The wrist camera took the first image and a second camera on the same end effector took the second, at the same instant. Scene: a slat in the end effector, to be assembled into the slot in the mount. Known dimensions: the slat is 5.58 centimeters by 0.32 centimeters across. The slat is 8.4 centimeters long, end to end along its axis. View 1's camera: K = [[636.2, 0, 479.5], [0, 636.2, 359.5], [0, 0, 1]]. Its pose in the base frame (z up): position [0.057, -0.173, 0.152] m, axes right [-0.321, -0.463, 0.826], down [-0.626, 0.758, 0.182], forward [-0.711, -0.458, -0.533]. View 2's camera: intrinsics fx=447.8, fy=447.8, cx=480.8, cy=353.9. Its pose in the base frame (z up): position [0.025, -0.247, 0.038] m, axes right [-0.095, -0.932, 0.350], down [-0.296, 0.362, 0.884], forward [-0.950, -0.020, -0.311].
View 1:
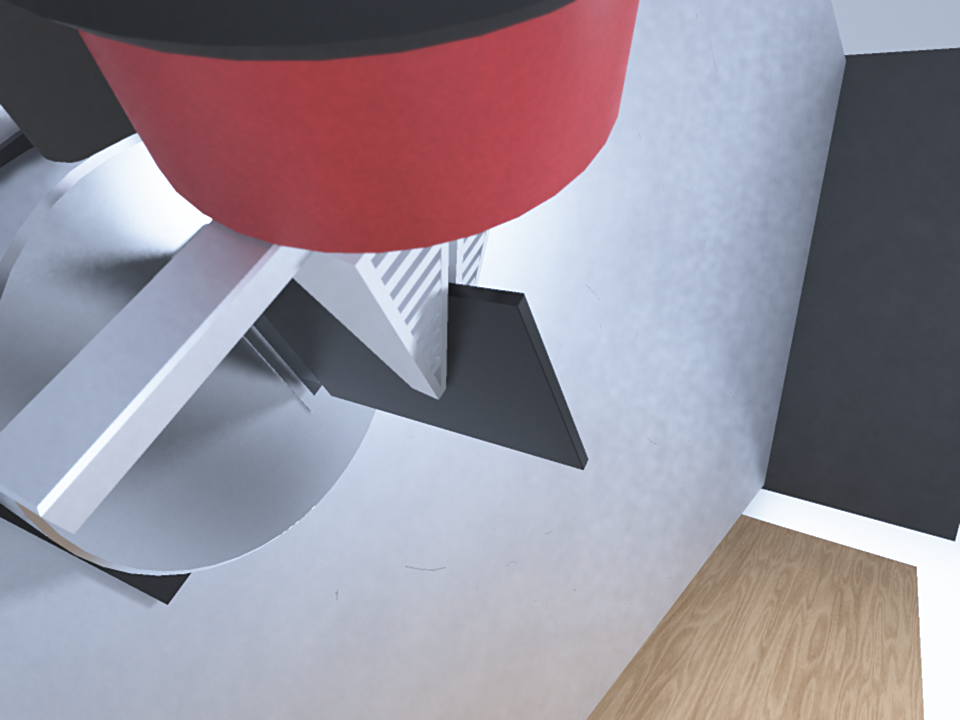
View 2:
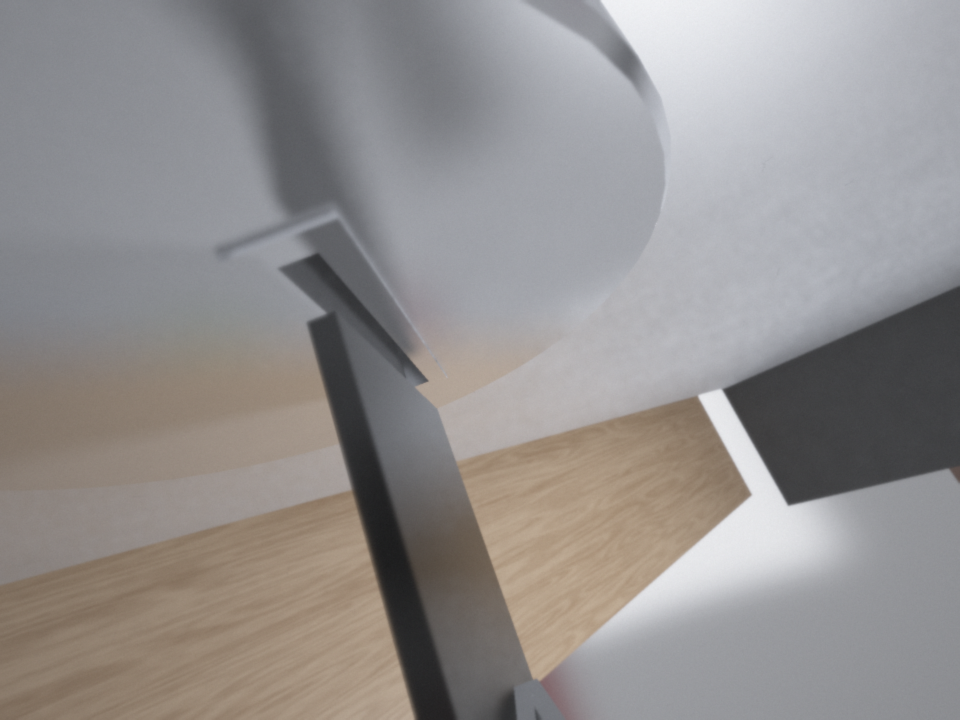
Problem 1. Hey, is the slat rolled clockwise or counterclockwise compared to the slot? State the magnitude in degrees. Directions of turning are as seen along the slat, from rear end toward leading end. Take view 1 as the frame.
0°

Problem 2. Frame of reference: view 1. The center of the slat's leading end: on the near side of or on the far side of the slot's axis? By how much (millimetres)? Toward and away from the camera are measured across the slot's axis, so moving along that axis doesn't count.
Far side, 0.3 mm
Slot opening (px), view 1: (267, 329)
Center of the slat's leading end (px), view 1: (284, 331)
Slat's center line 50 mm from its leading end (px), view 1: (428, 364)
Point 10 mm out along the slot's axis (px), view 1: (291, 334)
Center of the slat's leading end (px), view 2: (395, 380)
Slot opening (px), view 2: (380, 345)
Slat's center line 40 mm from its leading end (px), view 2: (483, 647)
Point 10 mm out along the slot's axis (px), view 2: (398, 400)
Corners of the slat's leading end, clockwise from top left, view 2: (306, 320), (335, 309), (437, 408), (423, 413)
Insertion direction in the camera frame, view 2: [-0.35, -0.88, 0.31]
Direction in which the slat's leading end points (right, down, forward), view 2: [-0.36, -0.88, 0.31]
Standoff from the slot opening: 6.7 mm
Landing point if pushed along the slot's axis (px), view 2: (383, 344)
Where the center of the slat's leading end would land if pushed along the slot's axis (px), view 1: (268, 327)

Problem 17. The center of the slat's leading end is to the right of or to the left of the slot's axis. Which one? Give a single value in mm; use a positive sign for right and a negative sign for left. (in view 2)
+0.5

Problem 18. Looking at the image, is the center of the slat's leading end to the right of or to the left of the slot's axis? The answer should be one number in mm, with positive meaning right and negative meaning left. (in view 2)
+0.5
